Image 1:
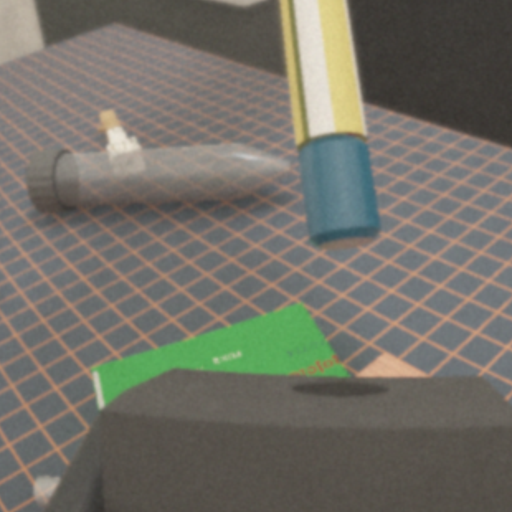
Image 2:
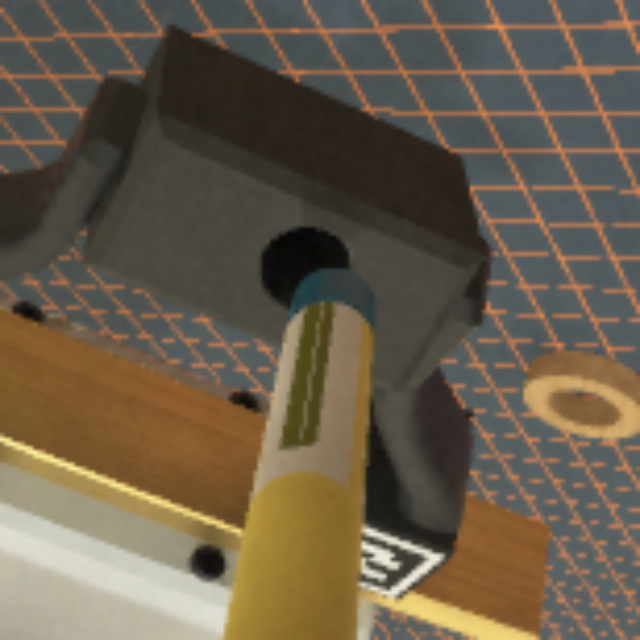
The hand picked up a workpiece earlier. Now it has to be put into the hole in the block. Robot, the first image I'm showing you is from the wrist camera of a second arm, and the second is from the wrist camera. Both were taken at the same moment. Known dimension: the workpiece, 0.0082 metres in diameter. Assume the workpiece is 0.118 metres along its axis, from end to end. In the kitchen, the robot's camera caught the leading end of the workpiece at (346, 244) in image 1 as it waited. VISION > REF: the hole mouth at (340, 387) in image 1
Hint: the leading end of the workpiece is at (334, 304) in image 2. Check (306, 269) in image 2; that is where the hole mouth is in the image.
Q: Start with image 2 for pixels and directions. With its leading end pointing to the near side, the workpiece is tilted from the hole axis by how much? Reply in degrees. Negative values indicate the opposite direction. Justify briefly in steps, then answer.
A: If it were straight, the workpiece would be seen about 30° from end-on
It's seen about 18° from end-on
Its rear end leans 30 - 18 = 12° to the near side, so its leading end points to the far side
Answer: -12

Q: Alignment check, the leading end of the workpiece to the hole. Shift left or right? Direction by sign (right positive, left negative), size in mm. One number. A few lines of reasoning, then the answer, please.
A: Leading end at (334, 304), hole at (306, 269)
Gap along the axis ≈ 15.2 mm
Pushed straight in, it lands at (329, 233)
Its miss has a component of 25.1 px right
Scale that way ≈ 9.41 px/mm
Offset = 25.1 / 9.41 = 2.7 mm
Answer: -2.7

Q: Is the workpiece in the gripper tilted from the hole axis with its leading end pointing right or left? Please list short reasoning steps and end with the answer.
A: Leading end at (334, 304)
50 mm back along its center line: (305, 518)
If it were straight, that would be at (362, 633)
The difference has a component of 47.6 px left
At about 13.76 px/mm, that's 47.6 / 13.76 = 3.5 mm
Its rear end leans asin(3.5 / 50) = 4° that way, so its leading end points right
Answer: right

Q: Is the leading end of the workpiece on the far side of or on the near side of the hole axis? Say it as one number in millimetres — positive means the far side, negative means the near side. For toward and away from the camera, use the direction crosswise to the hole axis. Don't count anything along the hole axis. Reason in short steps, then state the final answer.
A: Image 2: leading end at (334, 304), hole at (306, 269)
Image 1: leading end at (346, 244), hole at (340, 387)
Let g be the gap along the axis, d the offset away from image 2's camera, and s the offset to the right in image 2
s ≈ 2.7 mm
In image 2 it looks 3.6 mm out along the axis: 0.48 g + 0.88 d - 0.01 s = 3.6
In image 1 it looks 15.8 mm out along the axis: 0.98 g - 0.16 d + 0.08 s = 15.8
Solving: g = 15.2 mm, d = -4.2 mm
Answer: -4.2

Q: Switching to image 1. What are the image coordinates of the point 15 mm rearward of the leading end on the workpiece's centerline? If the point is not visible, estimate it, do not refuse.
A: (328, 118)

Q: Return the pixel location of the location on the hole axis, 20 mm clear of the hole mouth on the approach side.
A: (342, 196)

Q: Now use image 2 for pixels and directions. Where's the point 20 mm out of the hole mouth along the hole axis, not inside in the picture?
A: (311, 367)

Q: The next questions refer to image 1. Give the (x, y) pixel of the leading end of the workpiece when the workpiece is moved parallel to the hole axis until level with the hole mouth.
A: (346, 379)
